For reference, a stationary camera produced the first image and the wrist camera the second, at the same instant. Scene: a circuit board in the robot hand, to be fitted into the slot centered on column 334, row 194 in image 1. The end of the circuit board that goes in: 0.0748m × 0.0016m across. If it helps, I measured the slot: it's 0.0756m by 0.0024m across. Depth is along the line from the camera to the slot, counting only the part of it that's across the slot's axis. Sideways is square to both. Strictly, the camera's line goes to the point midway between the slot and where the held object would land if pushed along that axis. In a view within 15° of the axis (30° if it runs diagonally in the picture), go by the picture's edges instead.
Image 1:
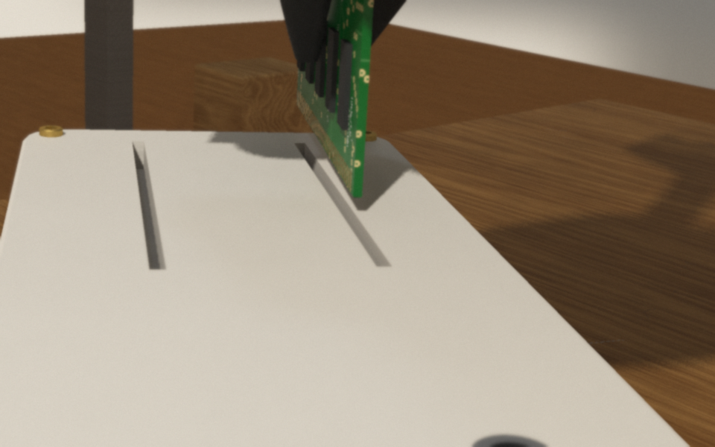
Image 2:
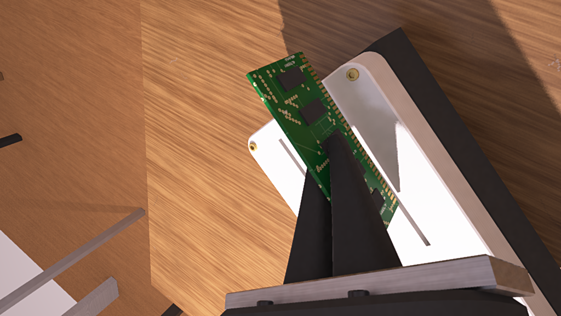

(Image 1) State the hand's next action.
Turn the circuit board 2° counterclockwise, as seen from its tail end. Move the circuit board 2.6 mm right and 24.4 mm towards the camera. Then guide it straight in.
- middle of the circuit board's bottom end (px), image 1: (324, 144)
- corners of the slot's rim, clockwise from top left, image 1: (294, 143), (305, 144), (390, 264), (375, 264)
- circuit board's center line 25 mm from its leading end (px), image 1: (330, 20)
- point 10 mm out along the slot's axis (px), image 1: (338, 141)
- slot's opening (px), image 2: (380, 176)
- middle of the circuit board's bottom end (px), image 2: (350, 129)
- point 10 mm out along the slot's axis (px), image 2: (373, 188)
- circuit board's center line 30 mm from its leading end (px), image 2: (318, 162)
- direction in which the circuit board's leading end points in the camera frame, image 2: [0.52, -0.44, 0.73]
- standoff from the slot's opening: 3.1 mm
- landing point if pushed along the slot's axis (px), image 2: (353, 127)
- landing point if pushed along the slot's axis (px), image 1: (323, 159)
